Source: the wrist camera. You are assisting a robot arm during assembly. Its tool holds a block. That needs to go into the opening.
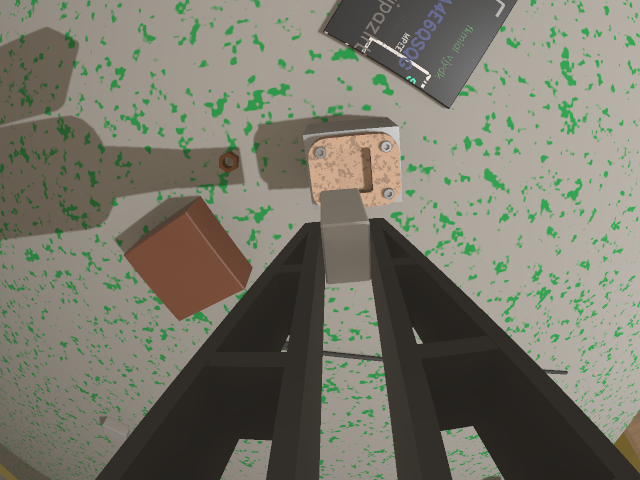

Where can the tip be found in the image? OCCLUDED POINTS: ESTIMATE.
(341, 214)

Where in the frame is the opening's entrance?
(355, 171)

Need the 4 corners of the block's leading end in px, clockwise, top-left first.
(321, 191), (357, 189), (359, 236), (326, 239)

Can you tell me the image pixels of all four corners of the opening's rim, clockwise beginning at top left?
(336, 150), (370, 146), (373, 192), (340, 195)

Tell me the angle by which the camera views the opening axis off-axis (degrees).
16

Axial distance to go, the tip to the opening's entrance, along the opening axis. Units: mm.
31.6 mm

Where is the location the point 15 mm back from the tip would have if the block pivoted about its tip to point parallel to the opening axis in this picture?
(342, 233)

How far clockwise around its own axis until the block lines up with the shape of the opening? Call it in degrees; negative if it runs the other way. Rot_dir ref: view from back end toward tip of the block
-2

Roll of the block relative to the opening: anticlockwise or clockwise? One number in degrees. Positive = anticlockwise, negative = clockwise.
-2

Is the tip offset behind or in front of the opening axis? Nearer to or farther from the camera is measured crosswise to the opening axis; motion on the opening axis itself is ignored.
Behind

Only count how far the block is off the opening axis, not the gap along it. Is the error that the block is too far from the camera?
Yes

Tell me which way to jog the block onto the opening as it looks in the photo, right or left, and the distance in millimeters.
Right, 7.6 millimeters

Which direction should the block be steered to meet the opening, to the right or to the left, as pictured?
It should be steered to the right.
